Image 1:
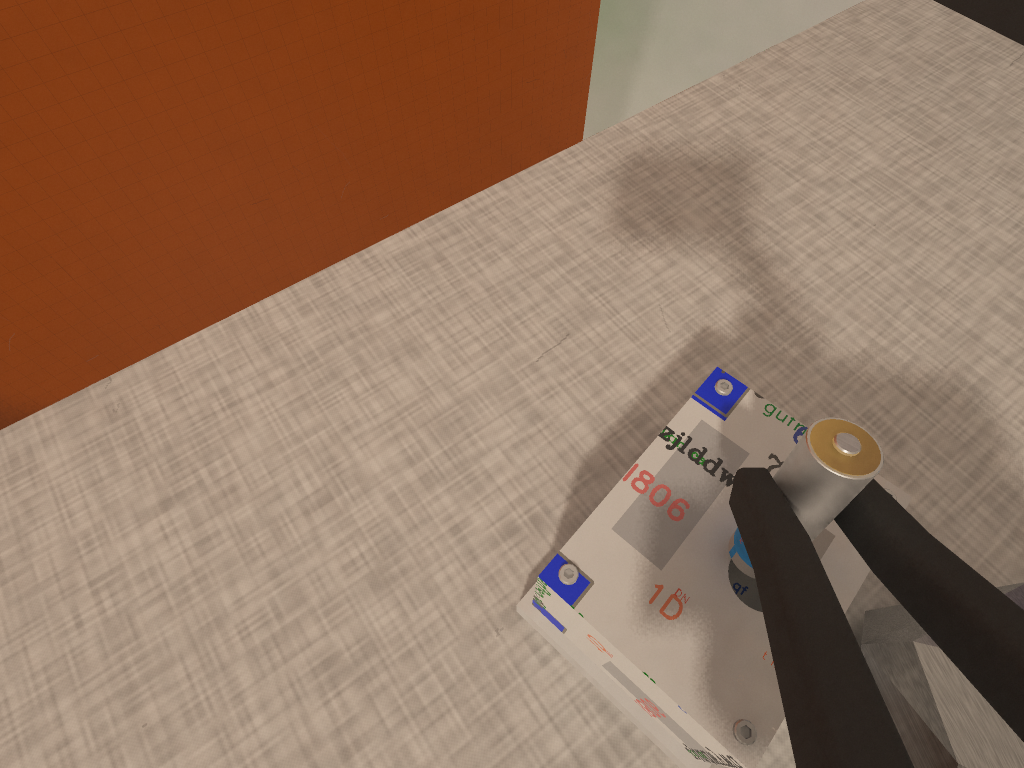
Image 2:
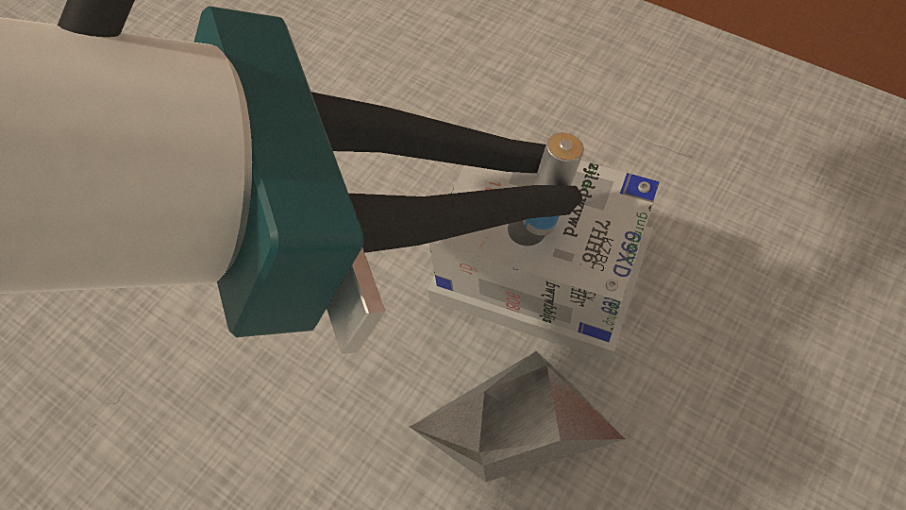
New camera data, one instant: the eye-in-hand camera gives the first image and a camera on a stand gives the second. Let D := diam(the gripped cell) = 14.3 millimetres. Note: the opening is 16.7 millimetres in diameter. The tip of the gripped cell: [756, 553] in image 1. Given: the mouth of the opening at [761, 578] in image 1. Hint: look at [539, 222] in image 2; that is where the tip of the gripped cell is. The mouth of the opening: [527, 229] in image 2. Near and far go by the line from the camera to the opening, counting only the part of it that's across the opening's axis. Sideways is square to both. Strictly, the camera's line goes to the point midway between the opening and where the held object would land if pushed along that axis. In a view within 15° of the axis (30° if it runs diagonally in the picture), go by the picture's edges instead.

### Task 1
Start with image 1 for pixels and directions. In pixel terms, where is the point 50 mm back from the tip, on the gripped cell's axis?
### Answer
[845, 446]
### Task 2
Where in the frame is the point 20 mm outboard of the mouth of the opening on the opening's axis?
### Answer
[795, 559]
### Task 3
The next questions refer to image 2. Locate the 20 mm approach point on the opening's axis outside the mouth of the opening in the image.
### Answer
[528, 203]
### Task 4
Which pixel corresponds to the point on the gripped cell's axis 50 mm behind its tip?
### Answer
[565, 146]
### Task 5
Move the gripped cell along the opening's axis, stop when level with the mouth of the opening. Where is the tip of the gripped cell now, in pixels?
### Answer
[539, 223]
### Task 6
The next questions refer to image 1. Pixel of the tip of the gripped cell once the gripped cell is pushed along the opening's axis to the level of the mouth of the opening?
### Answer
[754, 554]
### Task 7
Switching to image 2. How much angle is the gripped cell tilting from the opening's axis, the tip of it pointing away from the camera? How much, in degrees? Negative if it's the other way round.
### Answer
-4
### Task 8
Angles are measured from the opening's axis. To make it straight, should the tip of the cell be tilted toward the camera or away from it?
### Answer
The tip should be tilted 4° away from the camera.
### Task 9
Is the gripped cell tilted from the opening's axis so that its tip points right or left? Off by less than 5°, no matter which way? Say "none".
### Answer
Left
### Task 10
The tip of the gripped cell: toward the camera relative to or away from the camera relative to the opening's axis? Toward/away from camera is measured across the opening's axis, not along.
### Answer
Away
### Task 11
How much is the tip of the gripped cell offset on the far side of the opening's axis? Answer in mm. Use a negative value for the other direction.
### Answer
3.1
